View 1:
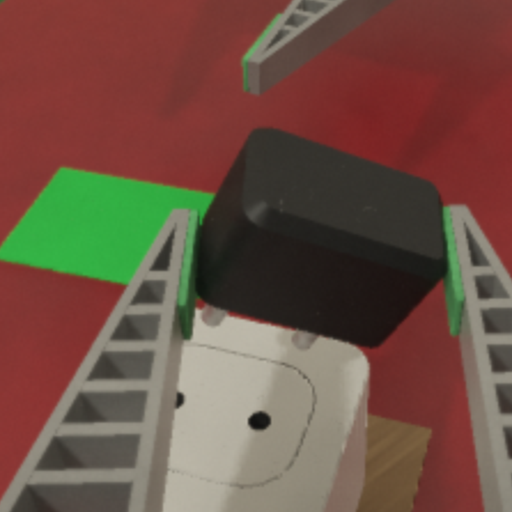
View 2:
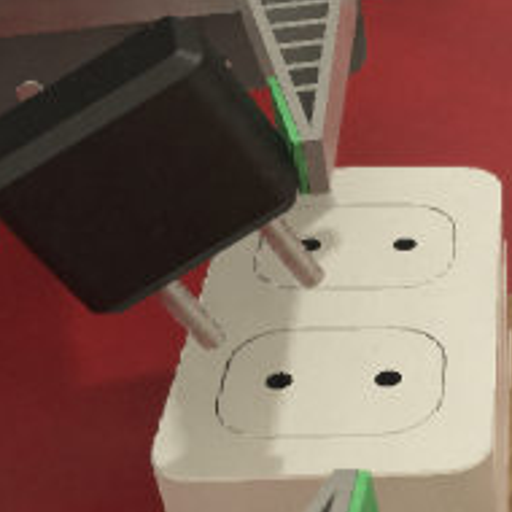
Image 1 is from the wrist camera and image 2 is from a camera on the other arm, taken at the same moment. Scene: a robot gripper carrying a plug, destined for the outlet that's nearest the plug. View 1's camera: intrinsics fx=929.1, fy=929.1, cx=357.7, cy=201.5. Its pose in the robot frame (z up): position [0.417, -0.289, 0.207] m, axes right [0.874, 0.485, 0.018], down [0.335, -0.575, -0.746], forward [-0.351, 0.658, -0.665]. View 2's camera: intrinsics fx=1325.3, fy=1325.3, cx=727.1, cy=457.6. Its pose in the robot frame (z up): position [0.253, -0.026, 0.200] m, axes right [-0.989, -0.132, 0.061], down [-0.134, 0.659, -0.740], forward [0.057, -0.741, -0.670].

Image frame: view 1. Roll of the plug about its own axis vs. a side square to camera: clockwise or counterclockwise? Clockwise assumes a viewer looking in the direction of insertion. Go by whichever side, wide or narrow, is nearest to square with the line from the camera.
counterclockwise
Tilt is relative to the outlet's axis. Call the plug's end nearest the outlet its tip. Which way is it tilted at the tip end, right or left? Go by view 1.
left
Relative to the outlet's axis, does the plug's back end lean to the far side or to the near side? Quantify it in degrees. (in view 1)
near side, 11°
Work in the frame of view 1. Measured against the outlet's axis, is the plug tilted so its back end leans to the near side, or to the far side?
near side
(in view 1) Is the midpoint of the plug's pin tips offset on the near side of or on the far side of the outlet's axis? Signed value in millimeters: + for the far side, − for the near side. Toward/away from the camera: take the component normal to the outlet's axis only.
+2.9
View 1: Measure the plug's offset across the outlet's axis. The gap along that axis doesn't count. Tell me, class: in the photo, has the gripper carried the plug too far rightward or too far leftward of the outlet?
It has carried it too far rightward.
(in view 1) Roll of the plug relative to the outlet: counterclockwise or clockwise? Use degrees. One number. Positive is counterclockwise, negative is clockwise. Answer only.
+17
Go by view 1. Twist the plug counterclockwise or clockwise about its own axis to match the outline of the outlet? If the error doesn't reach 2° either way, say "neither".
clockwise
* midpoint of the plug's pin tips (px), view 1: (256, 330)
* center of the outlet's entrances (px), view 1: (216, 410)
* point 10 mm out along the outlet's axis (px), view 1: (212, 380)
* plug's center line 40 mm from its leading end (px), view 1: (344, 208)
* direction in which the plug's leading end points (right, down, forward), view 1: [-0.44, 0.60, 0.66]
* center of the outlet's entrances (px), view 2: (333, 379)
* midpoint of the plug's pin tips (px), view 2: (265, 311)
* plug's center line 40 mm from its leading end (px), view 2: (96, 114)
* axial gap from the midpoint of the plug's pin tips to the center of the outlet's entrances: 20.0 mm
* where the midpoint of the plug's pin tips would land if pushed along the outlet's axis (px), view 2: (285, 405)
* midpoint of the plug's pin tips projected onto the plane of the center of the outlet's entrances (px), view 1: (261, 392)
